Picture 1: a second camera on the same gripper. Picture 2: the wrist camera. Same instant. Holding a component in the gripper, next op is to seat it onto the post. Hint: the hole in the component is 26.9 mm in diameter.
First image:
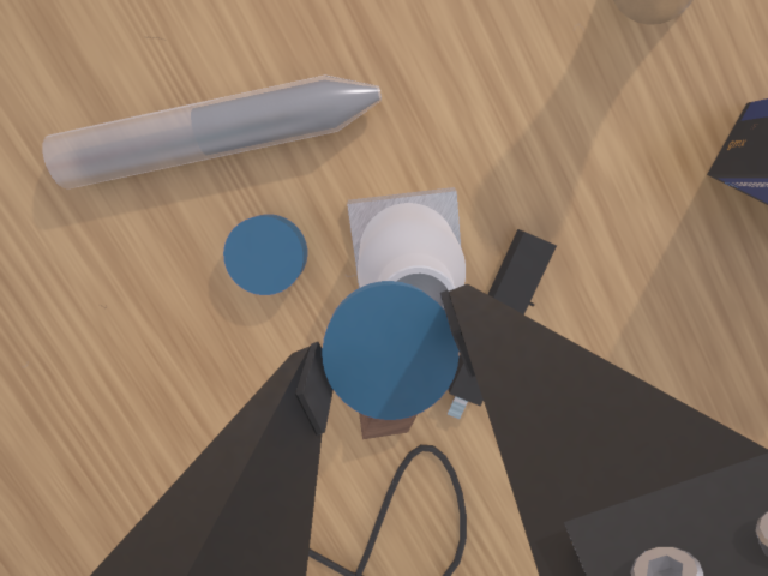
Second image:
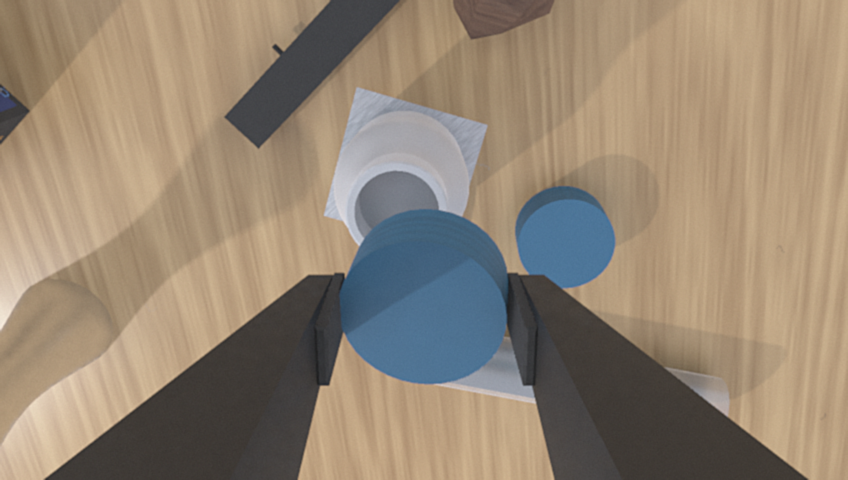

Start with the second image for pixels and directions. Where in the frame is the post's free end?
(396, 212)

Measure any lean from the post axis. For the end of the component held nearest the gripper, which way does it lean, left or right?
left

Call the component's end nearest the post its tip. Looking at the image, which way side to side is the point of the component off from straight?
Right

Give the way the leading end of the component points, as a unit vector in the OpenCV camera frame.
[0.12, -0.46, 0.88]

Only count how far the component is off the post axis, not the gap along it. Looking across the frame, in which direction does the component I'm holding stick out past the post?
To the right.

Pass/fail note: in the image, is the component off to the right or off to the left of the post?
Off to the right

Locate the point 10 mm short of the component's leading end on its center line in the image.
(423, 305)

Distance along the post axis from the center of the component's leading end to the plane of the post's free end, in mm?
33 mm

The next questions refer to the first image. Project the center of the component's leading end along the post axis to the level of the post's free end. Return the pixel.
(386, 297)

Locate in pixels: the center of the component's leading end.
(388, 342)

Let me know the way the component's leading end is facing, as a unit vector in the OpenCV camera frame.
[-0.04, -0.08, 1.00]

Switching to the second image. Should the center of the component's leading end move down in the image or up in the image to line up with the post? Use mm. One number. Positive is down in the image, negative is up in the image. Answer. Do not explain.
-6

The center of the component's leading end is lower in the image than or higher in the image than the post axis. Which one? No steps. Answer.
lower

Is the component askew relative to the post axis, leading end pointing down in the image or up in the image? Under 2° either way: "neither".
up

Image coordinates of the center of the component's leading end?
(430, 278)

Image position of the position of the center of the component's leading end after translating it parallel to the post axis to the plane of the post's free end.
(429, 237)

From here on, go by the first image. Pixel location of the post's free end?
(418, 305)

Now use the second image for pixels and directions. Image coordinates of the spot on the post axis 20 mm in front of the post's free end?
(393, 232)
